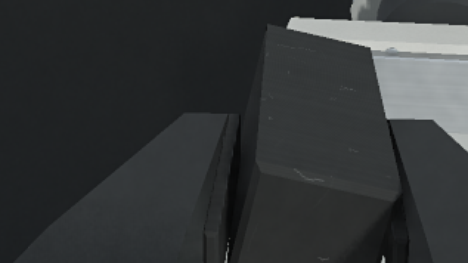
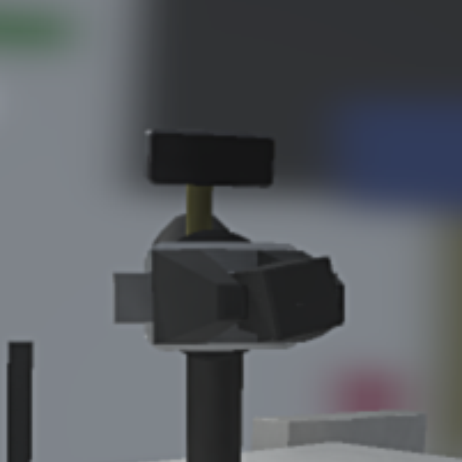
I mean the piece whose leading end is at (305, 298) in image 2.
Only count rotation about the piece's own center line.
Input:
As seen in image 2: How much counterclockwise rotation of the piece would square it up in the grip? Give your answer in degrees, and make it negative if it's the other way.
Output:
-12.7
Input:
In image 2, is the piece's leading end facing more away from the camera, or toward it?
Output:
toward
